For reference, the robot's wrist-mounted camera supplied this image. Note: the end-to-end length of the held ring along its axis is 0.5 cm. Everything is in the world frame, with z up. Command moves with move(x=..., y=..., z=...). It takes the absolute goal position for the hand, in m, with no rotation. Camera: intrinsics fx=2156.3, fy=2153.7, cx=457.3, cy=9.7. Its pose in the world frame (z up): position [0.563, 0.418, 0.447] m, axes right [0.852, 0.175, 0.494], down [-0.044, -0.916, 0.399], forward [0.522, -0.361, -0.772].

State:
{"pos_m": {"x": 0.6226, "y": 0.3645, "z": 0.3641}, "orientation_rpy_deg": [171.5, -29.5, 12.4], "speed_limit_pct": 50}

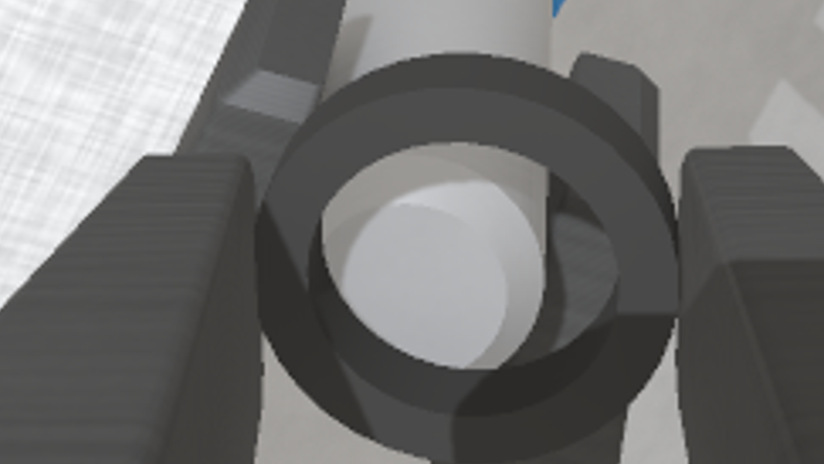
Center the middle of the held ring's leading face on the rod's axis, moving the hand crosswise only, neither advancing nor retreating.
move(x=0.6202, y=0.3598, z=0.3626)
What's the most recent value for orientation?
[171.5, -29.5, 12.4]
